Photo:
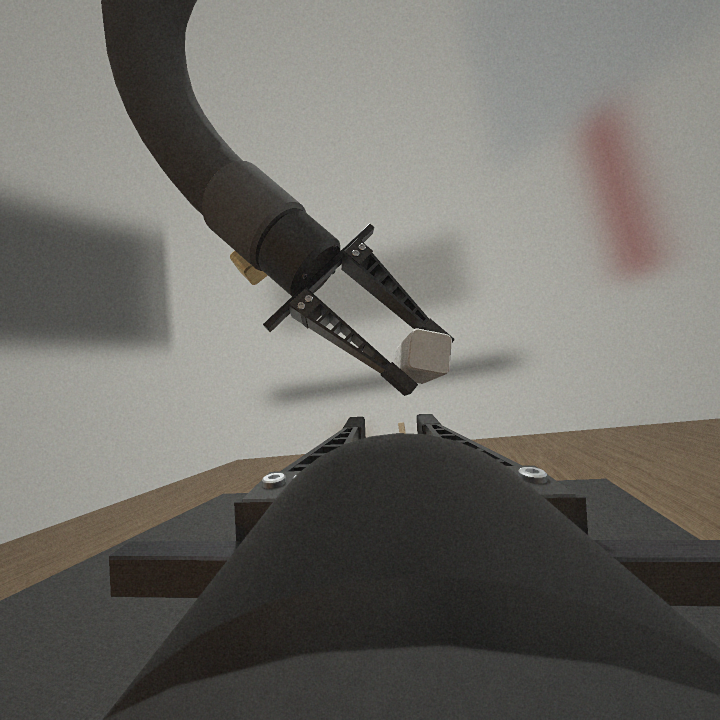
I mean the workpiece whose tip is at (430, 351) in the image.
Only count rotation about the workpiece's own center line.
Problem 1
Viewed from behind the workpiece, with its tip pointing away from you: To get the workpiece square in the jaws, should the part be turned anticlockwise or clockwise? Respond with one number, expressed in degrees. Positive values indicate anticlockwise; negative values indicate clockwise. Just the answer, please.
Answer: 31.7

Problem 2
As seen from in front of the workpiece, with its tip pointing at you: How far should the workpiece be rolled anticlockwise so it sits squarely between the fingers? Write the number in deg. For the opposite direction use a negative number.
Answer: -31.7

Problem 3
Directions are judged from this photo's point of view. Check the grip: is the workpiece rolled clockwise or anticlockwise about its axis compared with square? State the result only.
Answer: Anticlockwise
